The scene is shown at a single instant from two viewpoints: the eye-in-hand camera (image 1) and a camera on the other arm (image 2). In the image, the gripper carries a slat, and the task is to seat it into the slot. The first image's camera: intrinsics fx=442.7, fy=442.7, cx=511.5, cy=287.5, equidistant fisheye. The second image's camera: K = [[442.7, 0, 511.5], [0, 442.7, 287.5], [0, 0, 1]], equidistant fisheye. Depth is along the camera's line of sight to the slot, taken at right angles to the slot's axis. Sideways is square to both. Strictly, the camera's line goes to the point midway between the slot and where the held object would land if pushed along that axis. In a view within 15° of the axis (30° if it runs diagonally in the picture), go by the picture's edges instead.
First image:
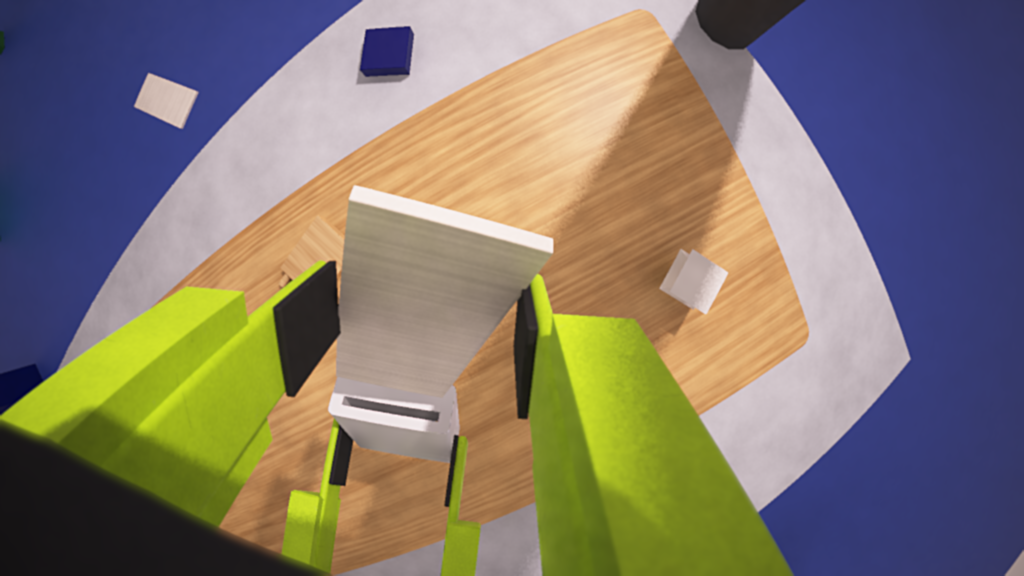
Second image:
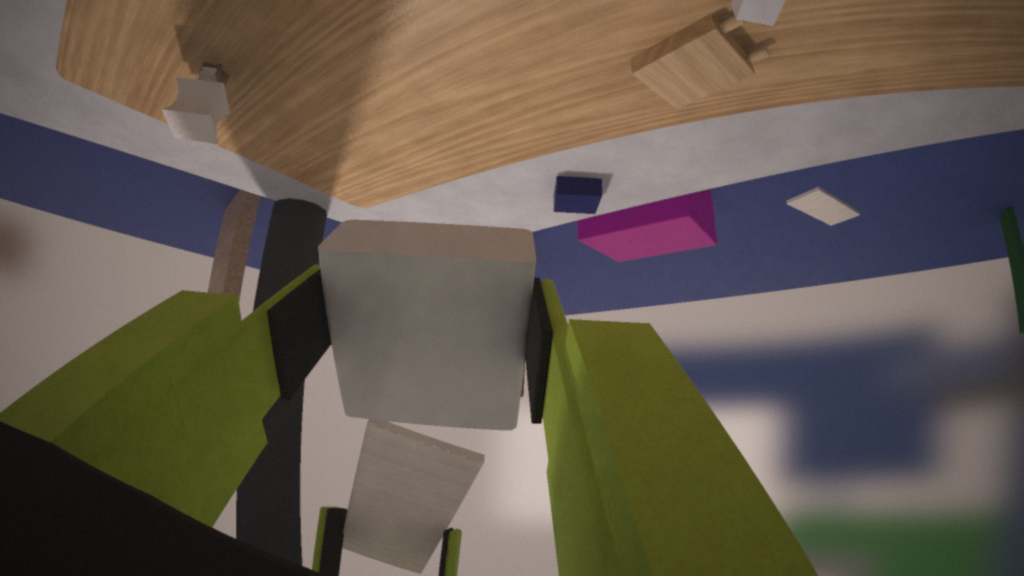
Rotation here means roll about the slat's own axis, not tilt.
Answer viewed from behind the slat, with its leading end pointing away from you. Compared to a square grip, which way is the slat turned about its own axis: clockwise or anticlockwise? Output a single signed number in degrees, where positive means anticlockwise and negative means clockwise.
0
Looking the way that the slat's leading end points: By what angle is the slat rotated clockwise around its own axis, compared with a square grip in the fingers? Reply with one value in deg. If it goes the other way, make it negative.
0
